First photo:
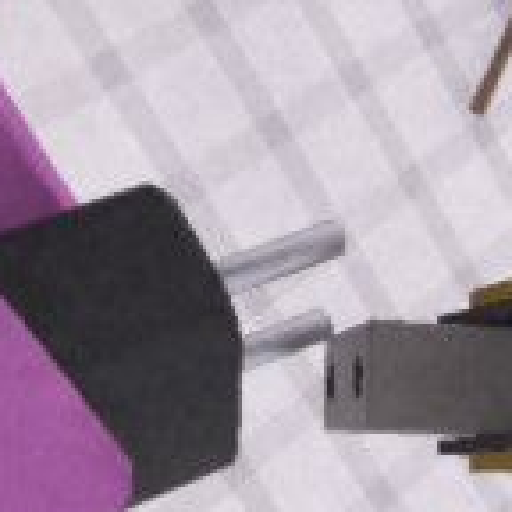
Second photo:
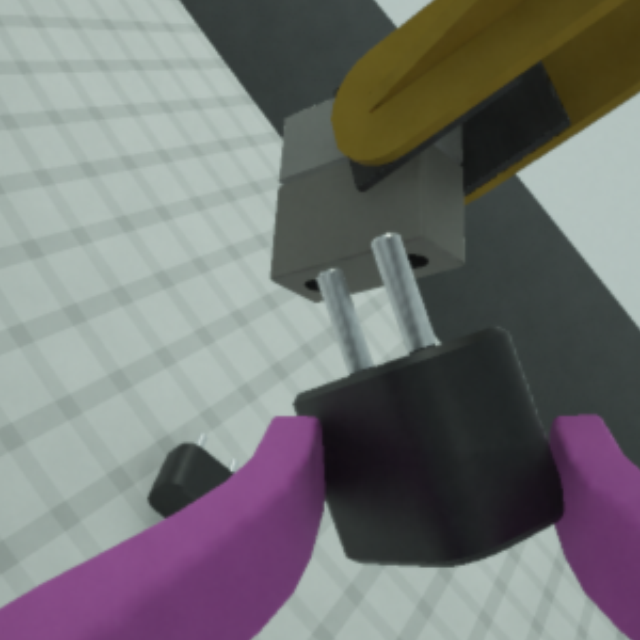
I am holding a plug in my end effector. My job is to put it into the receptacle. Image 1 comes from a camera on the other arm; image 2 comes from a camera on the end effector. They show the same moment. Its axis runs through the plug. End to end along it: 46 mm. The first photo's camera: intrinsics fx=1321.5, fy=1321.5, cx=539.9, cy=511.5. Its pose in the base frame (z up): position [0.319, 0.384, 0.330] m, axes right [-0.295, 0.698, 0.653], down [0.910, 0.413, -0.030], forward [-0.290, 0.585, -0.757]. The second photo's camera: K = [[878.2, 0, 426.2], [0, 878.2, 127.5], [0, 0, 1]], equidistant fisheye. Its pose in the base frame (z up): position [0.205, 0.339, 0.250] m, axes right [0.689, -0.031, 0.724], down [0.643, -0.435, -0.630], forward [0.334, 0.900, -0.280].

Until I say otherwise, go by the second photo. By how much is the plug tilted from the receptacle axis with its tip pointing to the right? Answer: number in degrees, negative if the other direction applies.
-20
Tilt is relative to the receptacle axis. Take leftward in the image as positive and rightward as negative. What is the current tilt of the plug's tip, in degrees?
20°
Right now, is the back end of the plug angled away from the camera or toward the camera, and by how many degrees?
Away from the camera, 16 degrees
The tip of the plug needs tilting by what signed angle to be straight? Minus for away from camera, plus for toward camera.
-16°
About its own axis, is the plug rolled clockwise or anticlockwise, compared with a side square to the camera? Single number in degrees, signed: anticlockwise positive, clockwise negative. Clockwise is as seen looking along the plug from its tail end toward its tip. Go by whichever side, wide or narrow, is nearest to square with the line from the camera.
-30
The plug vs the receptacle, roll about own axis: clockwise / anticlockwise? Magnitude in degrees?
Anticlockwise, 27°
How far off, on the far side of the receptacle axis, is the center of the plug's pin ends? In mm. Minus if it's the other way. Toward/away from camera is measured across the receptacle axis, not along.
-13.4
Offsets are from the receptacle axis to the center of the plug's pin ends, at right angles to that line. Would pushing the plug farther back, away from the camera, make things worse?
No
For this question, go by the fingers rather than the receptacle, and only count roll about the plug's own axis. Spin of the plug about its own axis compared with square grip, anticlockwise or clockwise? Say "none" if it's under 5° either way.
Clockwise
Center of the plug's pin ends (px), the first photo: (333, 280)
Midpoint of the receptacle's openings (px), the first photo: (343, 380)
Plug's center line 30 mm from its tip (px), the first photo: (97, 371)
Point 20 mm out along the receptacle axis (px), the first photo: (181, 372)
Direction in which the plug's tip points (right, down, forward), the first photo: [0.83, -0.41, 0.38]
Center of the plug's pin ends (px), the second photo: (354, 255)
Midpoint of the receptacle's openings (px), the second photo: (364, 274)
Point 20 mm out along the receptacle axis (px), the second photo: (360, 389)
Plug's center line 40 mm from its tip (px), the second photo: (440, 504)
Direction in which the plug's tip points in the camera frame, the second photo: [-0.32, -0.91, 0.25]
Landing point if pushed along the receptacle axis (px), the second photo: (355, 239)
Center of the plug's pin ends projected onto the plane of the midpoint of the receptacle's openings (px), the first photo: (356, 282)
